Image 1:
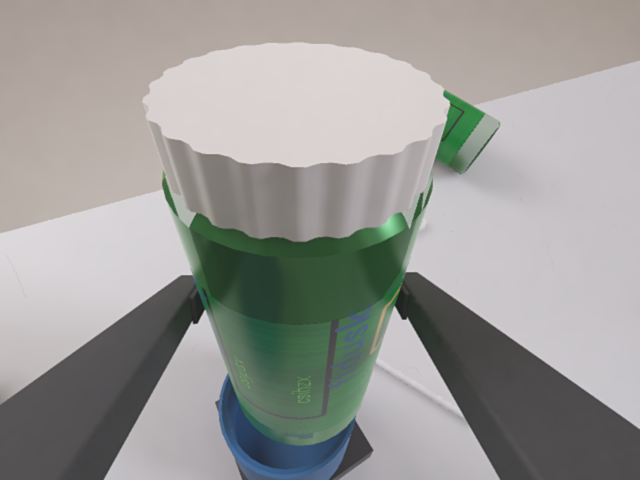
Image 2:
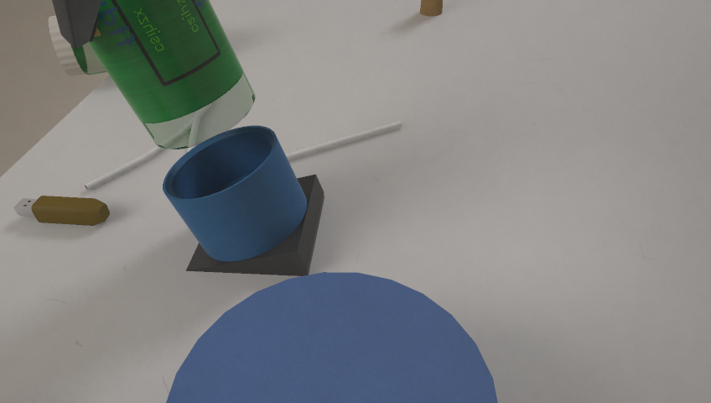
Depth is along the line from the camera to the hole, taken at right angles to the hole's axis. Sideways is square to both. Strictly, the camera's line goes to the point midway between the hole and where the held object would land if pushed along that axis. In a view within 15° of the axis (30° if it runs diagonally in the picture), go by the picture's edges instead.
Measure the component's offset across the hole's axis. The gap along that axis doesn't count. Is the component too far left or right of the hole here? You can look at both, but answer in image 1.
right

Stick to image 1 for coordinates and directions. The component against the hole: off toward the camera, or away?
away

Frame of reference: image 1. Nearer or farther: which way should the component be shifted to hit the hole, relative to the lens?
Nearer
